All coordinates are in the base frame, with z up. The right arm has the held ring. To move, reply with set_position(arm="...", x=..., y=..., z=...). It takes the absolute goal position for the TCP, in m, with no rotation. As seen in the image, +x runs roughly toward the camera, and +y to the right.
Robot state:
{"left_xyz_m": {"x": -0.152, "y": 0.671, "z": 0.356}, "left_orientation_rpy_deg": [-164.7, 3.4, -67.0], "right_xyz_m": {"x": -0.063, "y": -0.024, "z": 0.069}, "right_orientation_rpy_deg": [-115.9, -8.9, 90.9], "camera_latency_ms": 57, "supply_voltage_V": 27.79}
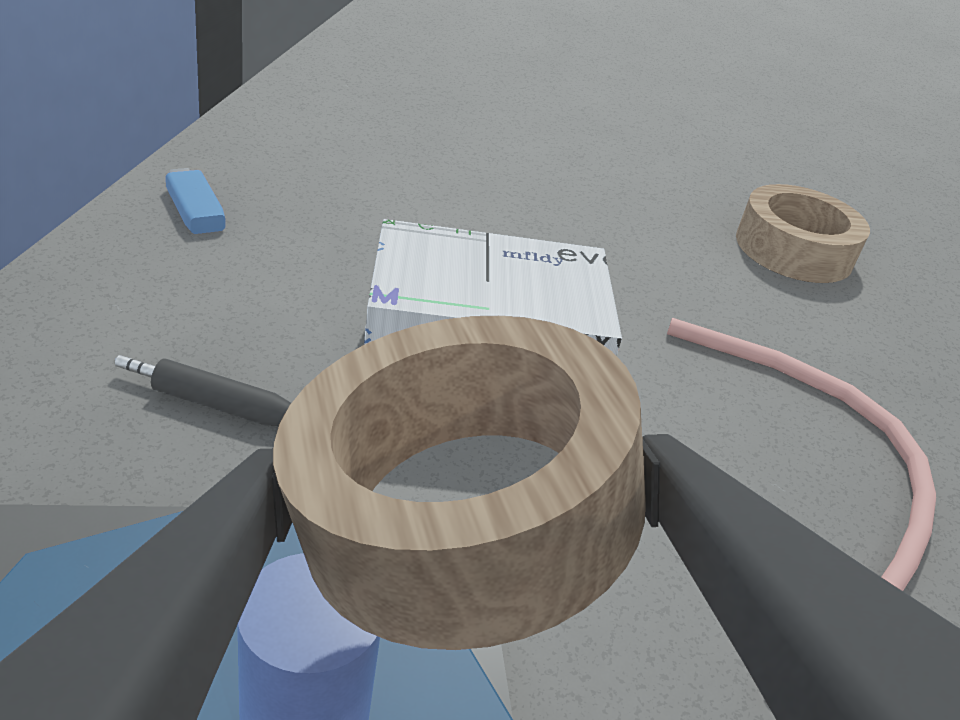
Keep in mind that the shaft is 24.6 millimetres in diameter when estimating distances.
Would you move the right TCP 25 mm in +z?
set_position(arm="right", x=-0.063, y=-0.024, z=0.094)
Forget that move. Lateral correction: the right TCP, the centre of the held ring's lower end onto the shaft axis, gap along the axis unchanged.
set_position(arm="right", x=-0.066, y=-0.047, z=0.069)
